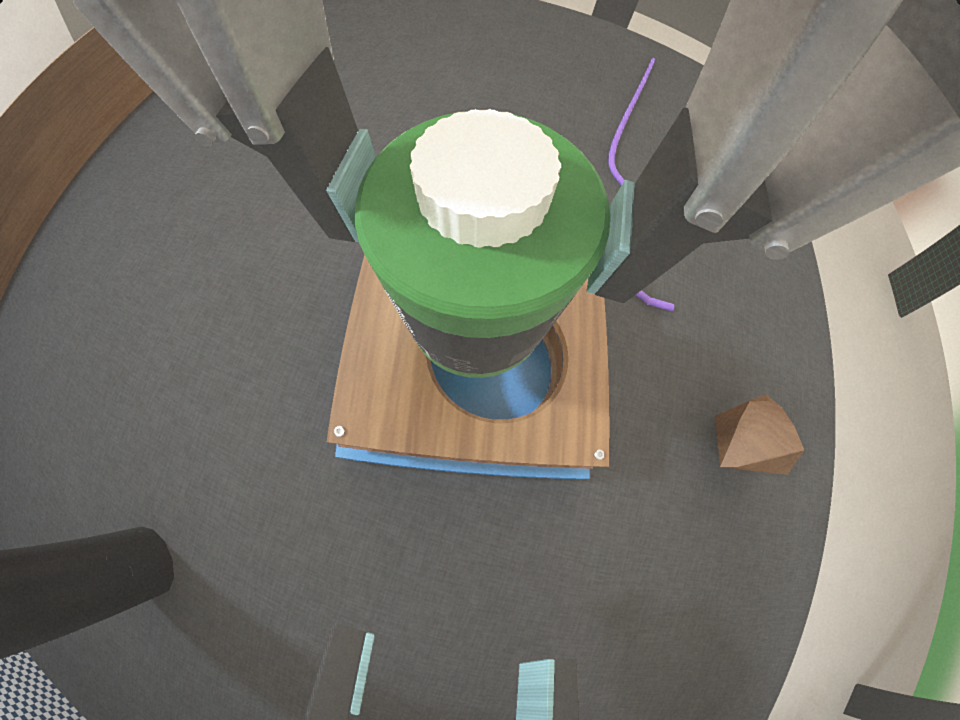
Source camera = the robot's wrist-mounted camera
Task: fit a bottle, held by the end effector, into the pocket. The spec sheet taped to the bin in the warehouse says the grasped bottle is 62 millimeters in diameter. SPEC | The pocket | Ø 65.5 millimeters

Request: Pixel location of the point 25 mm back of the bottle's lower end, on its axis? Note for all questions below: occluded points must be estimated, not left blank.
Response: [478, 290]
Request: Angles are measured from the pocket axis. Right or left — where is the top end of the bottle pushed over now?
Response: It is pushed over to the left.
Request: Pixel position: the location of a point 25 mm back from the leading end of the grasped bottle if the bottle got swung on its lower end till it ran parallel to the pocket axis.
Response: [484, 282]
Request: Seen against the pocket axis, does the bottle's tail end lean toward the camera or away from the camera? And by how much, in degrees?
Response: 9° toward
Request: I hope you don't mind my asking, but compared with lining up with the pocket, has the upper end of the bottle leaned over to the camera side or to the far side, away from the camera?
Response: Camera side
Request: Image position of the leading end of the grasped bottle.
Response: [477, 310]
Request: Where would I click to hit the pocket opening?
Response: [499, 350]
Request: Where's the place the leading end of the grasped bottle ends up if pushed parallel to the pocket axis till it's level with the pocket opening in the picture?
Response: [474, 322]
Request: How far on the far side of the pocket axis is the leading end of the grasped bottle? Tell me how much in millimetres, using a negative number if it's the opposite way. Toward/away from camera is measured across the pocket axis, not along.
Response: 9.5
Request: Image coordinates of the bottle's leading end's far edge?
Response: [496, 256]
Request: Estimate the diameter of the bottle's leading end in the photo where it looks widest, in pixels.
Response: 127
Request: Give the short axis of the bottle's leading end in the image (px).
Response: 119
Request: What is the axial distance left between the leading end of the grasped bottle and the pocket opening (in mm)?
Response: 13.8
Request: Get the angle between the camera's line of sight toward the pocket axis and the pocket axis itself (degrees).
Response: 22
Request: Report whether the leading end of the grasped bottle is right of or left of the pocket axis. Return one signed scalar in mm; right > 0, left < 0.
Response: -15.8
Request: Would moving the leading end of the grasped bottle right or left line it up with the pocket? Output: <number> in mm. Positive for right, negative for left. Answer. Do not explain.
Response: 15.8
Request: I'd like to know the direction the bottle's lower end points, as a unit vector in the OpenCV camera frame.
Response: [-0.02, 0.18, 0.98]
